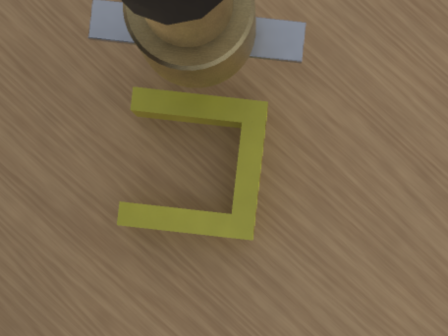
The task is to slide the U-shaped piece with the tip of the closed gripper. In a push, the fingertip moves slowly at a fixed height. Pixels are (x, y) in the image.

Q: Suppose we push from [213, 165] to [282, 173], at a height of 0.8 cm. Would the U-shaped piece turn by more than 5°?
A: No.
